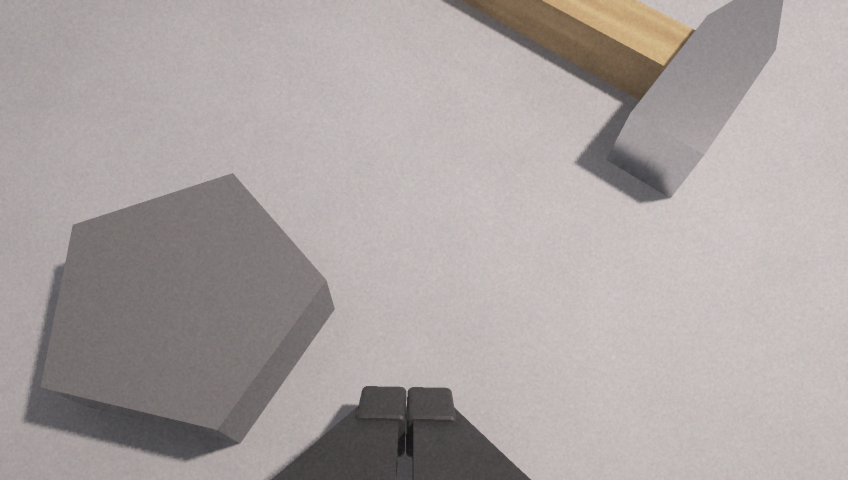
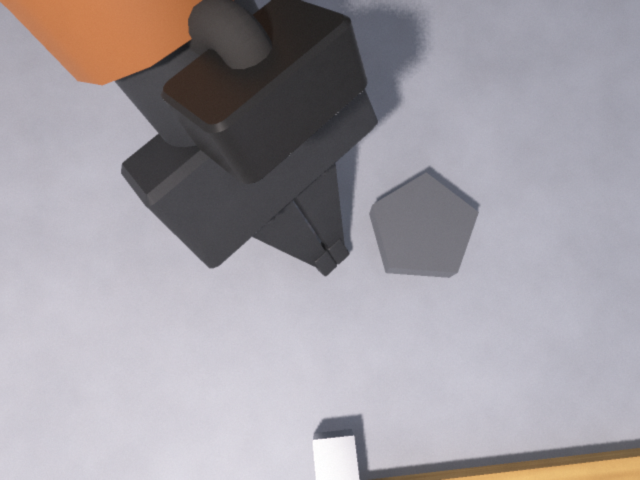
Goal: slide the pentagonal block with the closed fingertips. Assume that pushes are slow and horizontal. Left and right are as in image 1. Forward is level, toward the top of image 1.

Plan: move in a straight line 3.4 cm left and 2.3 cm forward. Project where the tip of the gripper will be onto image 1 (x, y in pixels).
(267, 306)

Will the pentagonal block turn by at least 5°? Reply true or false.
true
